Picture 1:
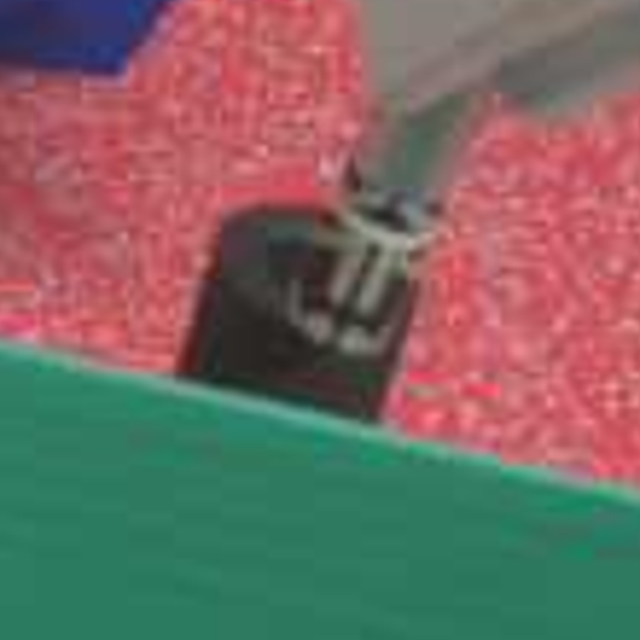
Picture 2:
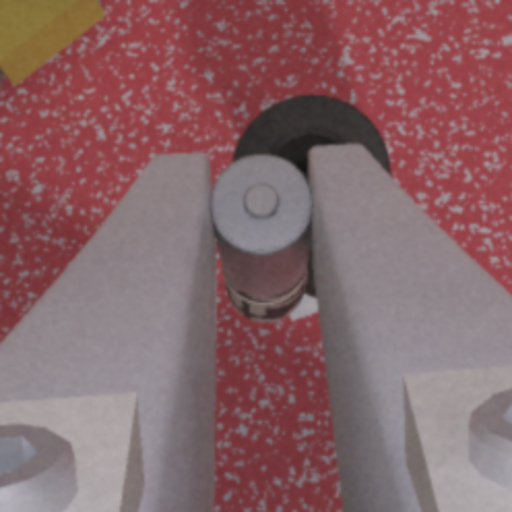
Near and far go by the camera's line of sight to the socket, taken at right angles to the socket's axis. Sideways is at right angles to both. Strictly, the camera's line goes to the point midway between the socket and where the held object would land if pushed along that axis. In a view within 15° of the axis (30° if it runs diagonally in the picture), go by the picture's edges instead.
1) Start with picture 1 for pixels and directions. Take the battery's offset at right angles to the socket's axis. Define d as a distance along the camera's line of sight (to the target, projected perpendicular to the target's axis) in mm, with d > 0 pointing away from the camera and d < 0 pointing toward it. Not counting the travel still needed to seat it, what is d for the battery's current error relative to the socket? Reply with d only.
-17
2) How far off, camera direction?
17 mm too close to the camera.
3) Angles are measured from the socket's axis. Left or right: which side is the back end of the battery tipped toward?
Right
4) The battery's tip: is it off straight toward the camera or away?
Toward, by 4°.
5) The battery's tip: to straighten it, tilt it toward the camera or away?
Away, by 4°.
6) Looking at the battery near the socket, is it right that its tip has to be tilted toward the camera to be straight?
No
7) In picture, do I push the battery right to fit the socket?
No
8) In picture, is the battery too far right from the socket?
Yes
